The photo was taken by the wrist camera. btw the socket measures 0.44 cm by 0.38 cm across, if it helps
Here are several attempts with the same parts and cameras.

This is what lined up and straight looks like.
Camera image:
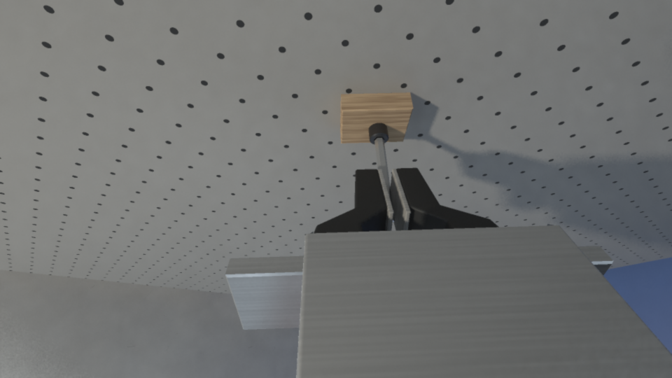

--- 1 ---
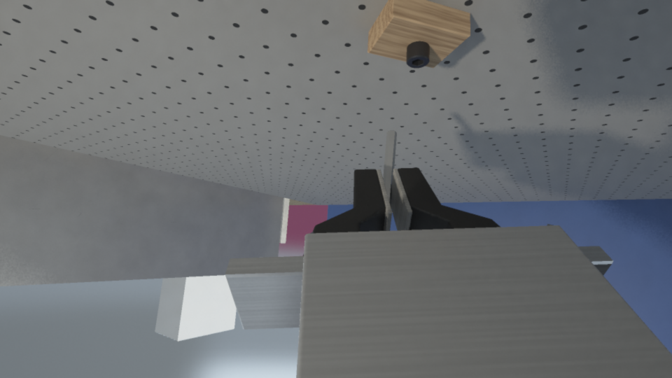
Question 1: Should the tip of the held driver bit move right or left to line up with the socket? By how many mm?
8.8 mm right
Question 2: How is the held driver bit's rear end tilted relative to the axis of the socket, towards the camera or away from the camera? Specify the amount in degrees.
3.0° towards
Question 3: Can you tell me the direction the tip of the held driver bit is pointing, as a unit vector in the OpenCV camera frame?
[0.11, -0.97, 0.21]

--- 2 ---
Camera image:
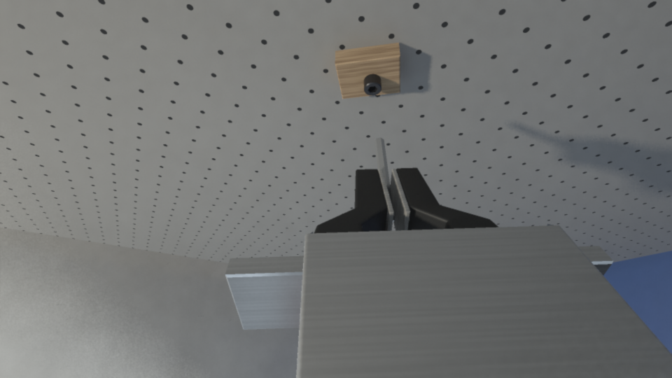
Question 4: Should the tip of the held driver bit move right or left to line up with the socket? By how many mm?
1.8 mm left
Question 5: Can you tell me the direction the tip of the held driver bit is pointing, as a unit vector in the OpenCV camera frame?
[-0.04, -0.87, 0.49]

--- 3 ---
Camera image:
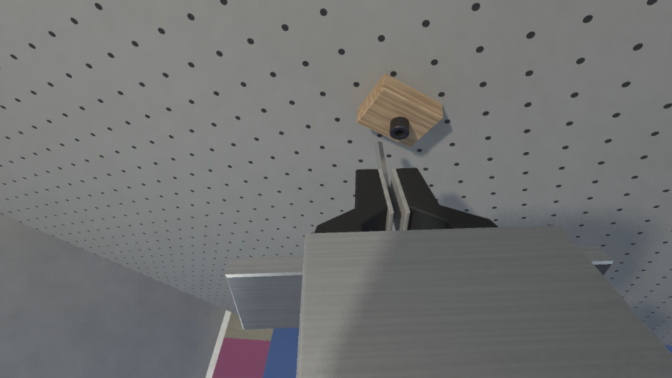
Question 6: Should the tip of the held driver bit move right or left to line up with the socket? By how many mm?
8.7 mm right
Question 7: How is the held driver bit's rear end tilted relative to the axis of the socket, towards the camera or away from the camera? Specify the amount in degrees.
0.2° towards
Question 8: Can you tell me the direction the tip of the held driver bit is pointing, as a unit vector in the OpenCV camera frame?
[-0.04, -0.82, 0.57]

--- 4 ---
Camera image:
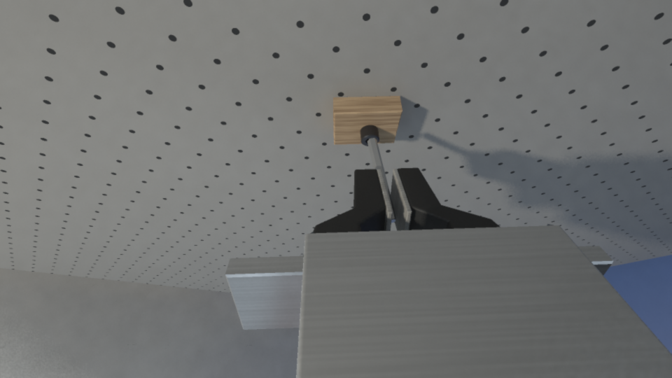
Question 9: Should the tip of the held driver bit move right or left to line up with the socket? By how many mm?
0.7 mm left
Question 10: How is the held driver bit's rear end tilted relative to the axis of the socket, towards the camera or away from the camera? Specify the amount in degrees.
1.5° away
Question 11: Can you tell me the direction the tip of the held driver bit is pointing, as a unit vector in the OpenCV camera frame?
[-0.14, -0.87, 0.47]

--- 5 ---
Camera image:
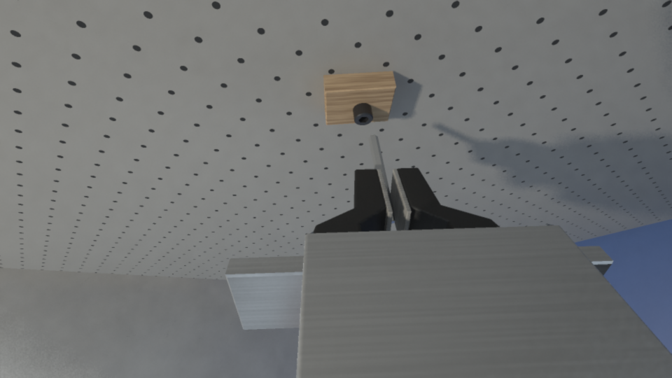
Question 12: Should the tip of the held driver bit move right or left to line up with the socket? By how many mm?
2.7 mm left
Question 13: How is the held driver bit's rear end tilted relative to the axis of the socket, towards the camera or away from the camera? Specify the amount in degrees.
3.7° away
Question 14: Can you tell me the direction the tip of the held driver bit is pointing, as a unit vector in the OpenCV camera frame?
[-0.14, -0.91, 0.38]

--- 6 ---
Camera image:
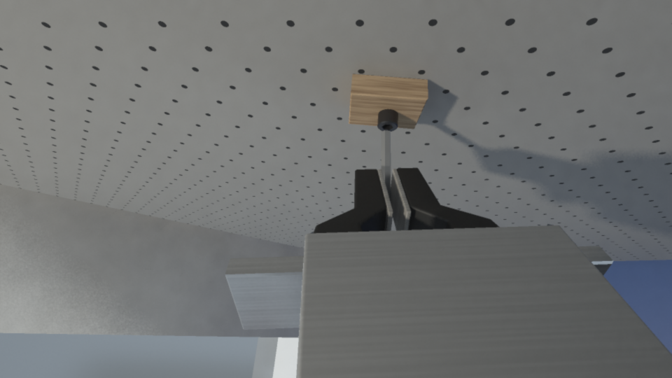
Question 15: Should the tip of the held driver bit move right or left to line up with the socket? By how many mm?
0.5 mm right
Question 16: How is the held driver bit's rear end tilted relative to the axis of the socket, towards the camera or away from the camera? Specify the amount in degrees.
7.6° away
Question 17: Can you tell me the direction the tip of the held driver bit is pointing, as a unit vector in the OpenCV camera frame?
[0.03, -0.98, 0.21]

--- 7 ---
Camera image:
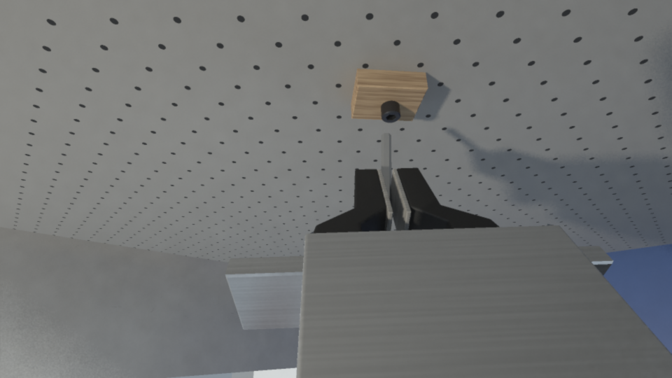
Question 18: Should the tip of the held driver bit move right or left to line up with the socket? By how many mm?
2.6 mm right
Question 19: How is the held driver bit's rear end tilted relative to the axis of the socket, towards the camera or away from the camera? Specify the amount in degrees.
5.0° away
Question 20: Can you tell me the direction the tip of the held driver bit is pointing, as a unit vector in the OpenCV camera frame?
[0.05, -0.94, 0.33]
